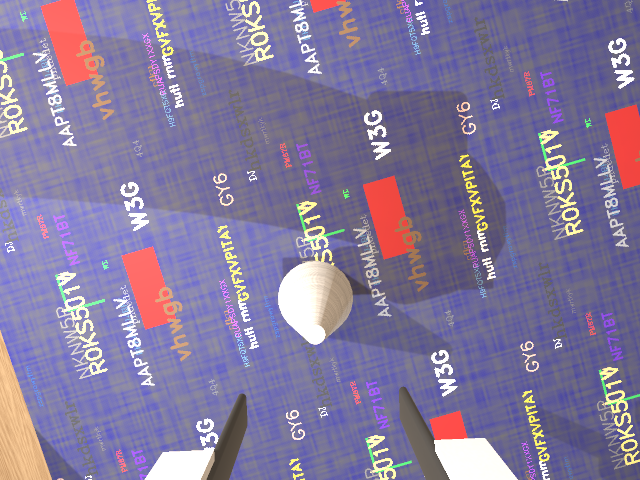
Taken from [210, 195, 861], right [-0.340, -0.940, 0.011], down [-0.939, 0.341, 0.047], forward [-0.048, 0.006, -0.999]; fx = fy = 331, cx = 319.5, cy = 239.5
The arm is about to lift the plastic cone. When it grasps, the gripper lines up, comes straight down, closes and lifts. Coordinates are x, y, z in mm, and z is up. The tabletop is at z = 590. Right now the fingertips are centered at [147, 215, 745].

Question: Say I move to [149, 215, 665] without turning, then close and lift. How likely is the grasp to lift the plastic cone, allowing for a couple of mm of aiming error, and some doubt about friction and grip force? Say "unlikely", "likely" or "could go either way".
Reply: likely

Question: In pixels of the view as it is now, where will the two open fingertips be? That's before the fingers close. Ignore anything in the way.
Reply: [272, 333] and [364, 330]

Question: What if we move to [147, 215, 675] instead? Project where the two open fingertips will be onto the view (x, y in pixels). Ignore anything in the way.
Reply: [272, 342] and [368, 338]
